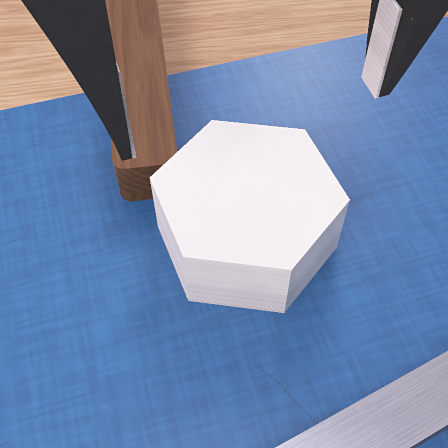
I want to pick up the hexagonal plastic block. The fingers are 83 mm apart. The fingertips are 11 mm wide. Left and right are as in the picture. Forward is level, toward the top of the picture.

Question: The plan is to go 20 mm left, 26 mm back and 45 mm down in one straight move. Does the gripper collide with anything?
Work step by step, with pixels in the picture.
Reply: Path of the gripper's tip: (254, 116) to (198, 253)
Height above the table: 73 mm to 27 mm
After 47 mm, a finger hits the hexagonal plastic block at (309, 193).
Answer: Yes
